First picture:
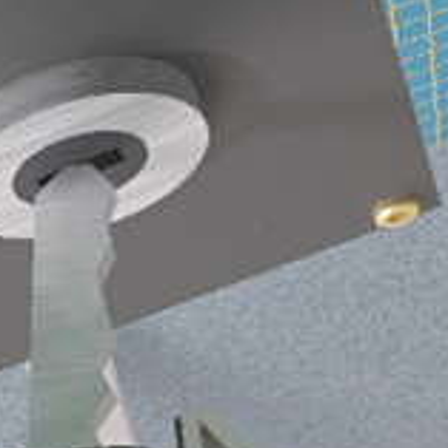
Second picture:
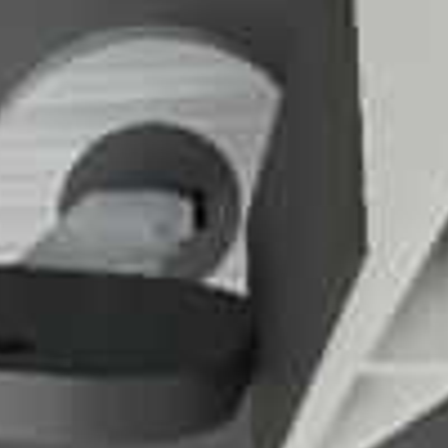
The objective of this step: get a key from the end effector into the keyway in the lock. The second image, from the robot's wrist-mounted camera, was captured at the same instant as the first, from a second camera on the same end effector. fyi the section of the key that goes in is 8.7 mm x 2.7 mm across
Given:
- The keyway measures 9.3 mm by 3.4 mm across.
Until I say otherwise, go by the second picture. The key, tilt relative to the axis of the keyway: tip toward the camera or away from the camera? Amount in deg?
away, 12°

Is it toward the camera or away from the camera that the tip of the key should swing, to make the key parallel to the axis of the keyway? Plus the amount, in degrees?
toward, 12°

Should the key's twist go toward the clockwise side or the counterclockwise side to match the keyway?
counterclockwise

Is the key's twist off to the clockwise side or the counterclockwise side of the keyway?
clockwise

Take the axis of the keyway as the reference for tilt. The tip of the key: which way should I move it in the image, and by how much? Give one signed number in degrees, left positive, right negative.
11°

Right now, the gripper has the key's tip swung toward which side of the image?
Right
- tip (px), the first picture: (80, 173)
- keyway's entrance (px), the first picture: (80, 170)
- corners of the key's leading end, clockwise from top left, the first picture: (64, 167), (89, 163), (95, 178), (71, 182)
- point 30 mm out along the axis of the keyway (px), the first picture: (156, 432)
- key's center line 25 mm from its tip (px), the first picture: (76, 387)
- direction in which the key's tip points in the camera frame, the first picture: [0.02, -0.93, 0.38]
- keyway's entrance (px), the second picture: (149, 212)
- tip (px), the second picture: (150, 208)
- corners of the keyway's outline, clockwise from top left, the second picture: (89, 196), (208, 188), (208, 229), (91, 237)
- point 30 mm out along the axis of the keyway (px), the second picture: (179, 369)
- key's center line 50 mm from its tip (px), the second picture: (9, 362)
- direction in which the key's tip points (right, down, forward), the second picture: [0.24, -0.38, 0.89]
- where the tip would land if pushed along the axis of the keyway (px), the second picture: (149, 205)
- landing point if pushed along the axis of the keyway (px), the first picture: (78, 167)

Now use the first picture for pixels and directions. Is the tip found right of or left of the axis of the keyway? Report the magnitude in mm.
left, 0.1 mm

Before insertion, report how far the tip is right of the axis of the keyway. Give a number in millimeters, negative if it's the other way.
-0.1
